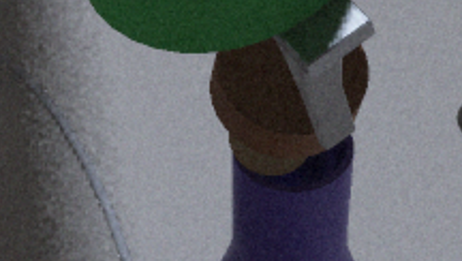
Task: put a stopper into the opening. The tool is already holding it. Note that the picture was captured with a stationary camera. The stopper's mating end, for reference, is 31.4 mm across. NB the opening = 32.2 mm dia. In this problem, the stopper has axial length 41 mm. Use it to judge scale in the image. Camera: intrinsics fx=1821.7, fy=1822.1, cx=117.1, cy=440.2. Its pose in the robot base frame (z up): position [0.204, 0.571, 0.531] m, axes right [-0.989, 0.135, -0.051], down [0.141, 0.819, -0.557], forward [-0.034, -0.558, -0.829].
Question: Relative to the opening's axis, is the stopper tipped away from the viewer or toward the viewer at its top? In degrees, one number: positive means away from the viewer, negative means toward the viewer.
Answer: -13
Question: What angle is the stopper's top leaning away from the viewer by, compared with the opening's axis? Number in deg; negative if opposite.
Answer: -13
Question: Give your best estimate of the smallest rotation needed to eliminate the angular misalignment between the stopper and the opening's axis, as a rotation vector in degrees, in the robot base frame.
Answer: [14, 6, 0]
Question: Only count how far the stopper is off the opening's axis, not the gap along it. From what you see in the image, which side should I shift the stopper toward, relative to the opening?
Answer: The right
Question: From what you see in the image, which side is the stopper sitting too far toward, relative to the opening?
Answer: The left
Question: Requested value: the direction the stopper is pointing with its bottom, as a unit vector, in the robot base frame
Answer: [0.10, -0.25, -0.96]
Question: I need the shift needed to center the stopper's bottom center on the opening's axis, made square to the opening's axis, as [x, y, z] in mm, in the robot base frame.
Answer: [-7.1, 1.1, 0.0]
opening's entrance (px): [293, 146]
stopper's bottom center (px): [269, 139]
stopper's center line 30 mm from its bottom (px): [286, 86]
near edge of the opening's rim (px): [292, 186]
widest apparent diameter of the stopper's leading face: 83 px
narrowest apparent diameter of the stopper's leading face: 72 px
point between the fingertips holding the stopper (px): [289, 82]
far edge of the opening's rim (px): [294, 108]
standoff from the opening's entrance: 3.5 mm
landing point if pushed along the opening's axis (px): [269, 146]
